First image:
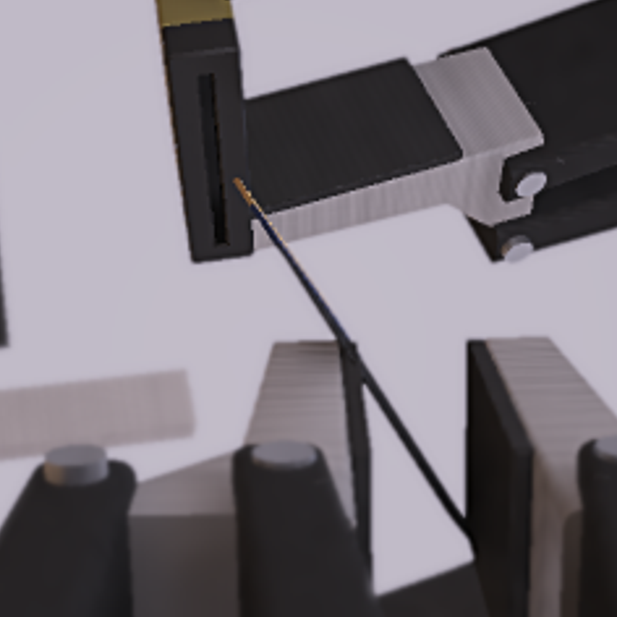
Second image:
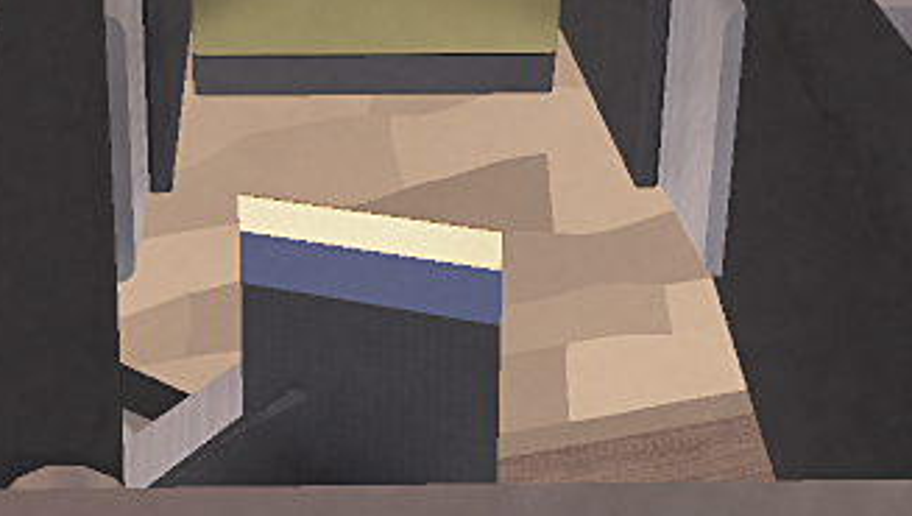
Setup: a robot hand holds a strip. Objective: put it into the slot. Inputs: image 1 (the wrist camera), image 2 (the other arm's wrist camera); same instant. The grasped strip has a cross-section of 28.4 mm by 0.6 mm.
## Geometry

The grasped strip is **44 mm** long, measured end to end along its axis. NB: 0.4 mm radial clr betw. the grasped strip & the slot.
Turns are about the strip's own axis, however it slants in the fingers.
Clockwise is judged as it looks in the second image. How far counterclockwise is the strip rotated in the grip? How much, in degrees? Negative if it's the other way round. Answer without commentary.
-21

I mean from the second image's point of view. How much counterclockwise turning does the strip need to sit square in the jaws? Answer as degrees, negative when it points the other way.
21
